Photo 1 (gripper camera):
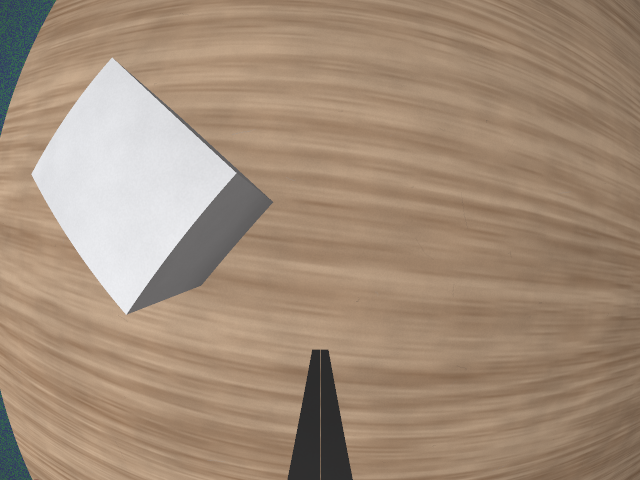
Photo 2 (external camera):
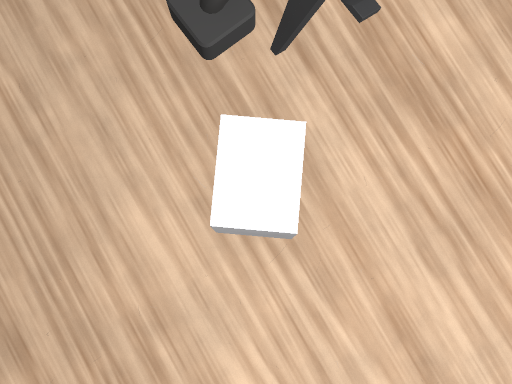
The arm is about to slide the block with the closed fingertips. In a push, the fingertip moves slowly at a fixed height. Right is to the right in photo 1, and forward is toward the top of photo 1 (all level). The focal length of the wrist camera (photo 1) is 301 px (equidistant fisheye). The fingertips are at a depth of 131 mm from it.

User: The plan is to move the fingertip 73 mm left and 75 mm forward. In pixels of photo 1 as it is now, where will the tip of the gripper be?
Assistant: (168, 195)

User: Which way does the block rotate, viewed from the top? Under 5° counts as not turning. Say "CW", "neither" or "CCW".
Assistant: neither

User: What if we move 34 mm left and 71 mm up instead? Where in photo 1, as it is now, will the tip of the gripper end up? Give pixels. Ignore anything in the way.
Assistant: (186, 447)

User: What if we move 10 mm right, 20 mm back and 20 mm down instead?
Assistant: (339, 376)

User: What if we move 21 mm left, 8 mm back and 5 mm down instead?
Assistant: (275, 366)

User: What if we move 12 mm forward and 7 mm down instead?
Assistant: (320, 327)

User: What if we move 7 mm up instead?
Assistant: (320, 362)

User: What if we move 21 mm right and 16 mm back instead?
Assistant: (364, 386)
